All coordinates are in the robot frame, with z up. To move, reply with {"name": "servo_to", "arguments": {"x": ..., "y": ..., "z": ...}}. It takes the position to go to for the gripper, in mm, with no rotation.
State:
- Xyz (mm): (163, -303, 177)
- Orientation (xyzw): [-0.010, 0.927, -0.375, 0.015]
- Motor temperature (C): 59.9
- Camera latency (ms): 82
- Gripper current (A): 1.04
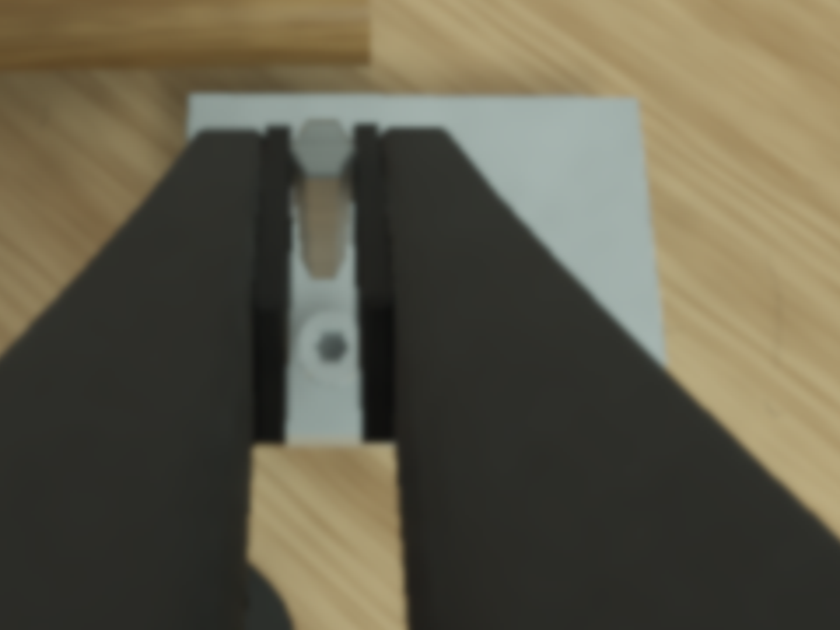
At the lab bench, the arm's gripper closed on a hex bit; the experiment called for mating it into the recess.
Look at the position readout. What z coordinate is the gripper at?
177

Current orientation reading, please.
[-0.010, 0.927, -0.375, 0.015]

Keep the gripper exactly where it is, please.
{"name": "servo_to", "arguments": {"x": 163, "y": -303, "z": 177}}
